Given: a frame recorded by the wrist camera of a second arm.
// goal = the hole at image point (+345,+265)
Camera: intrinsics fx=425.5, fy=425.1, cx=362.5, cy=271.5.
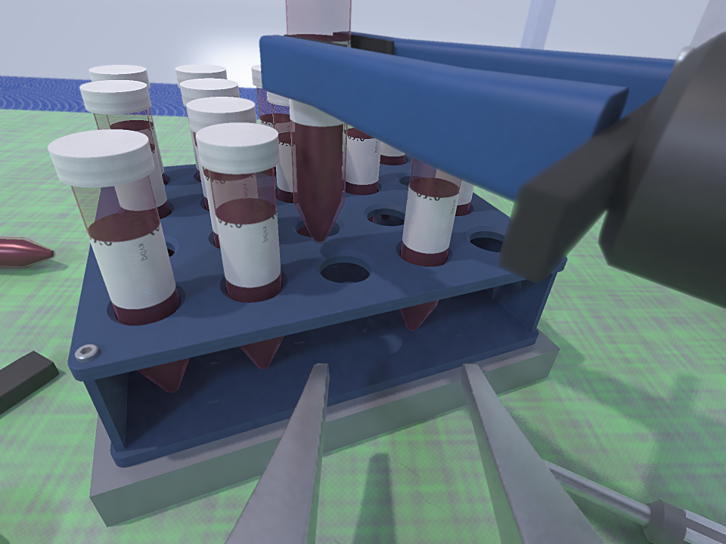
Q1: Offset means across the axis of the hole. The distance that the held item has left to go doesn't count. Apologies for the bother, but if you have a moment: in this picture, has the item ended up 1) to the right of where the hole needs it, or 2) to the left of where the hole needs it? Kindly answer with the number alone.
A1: 2

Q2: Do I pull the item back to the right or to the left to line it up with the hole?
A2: right

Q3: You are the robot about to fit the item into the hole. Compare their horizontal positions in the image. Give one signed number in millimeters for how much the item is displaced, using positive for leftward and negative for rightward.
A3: +11.3 mm

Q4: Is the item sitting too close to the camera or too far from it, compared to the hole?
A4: Too far

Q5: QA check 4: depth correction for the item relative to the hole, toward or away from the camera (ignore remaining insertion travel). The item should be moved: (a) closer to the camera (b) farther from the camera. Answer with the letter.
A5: a

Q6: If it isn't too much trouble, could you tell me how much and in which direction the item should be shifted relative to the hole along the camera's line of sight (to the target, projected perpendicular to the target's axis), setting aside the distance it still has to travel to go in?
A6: 10.0 mm toward the camera
